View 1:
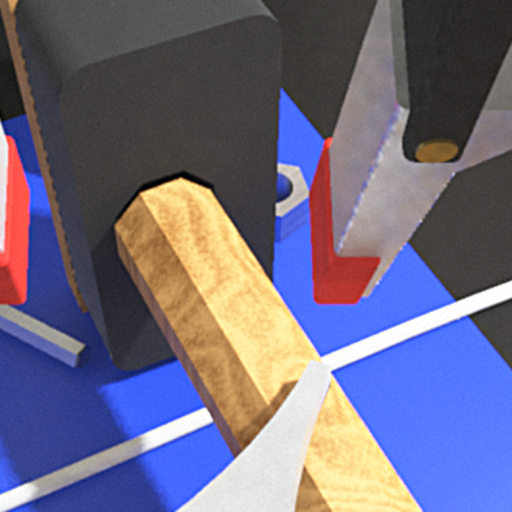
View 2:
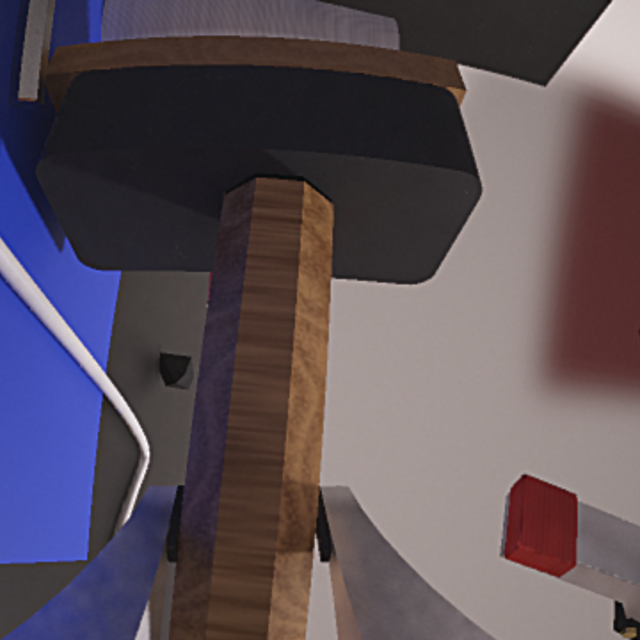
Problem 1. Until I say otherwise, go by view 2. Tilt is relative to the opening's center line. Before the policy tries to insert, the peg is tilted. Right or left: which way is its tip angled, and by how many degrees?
Right, 3 degrees
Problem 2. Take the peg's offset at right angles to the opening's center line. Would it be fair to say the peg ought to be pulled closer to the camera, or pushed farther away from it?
pushed
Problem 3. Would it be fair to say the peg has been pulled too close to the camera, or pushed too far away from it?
pulled
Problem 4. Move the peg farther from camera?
Yes
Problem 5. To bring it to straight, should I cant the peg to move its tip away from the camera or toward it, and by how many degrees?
Tip away from the camera, 2°
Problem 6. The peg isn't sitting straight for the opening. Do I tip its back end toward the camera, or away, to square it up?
Toward
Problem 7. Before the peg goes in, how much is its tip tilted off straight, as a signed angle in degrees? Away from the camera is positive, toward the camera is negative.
-2°
